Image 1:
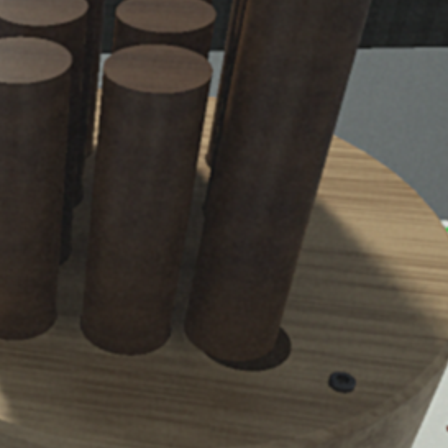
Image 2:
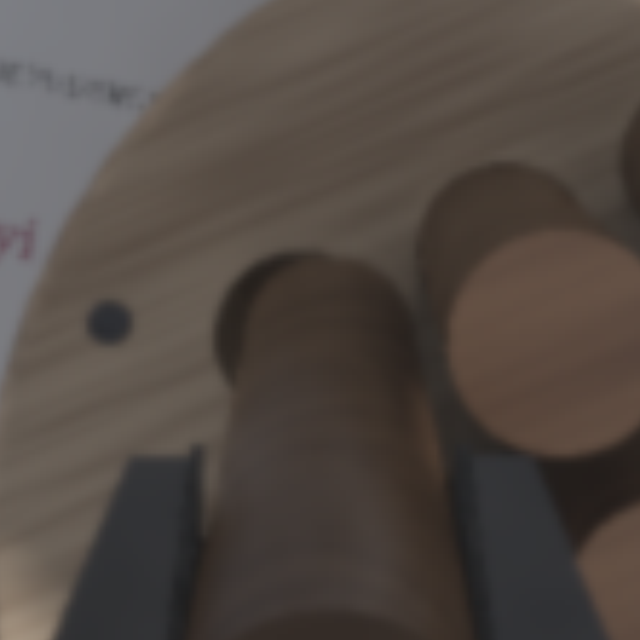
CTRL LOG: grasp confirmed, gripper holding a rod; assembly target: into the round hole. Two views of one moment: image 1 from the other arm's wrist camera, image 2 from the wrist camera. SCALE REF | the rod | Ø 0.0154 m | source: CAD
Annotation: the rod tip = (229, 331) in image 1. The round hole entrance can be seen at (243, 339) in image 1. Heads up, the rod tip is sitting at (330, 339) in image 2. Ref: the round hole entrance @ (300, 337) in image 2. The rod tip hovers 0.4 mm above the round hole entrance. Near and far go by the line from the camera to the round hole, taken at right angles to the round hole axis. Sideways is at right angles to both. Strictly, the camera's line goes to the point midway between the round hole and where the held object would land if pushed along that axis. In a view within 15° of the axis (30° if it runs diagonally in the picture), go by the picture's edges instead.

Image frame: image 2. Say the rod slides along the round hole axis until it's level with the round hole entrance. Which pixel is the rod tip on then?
(330, 338)

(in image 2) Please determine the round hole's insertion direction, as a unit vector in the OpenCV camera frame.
[0.00, -0.03, 1.00]

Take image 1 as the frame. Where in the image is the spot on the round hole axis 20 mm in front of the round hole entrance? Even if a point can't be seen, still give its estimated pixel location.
(265, 245)

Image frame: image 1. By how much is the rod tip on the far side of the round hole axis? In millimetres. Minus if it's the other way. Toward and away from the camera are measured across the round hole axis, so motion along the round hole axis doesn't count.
0.9

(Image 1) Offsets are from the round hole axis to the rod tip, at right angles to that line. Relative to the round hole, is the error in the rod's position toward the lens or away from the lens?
Away from the lens

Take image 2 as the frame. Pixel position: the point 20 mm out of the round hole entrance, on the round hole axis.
(297, 378)

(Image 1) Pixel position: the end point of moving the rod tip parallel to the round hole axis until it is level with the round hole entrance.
(228, 333)

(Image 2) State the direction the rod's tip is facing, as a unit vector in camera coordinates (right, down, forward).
[0.00, -0.07, 1.00]

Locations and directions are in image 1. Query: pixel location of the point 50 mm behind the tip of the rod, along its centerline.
(294, 56)

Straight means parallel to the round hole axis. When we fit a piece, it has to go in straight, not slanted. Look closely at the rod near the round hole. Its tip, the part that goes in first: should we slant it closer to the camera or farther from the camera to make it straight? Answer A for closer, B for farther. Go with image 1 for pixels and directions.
B

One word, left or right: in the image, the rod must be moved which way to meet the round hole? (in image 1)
right

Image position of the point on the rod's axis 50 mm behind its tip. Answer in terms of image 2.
(330, 495)

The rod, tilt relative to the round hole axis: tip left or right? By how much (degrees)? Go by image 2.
0.0°
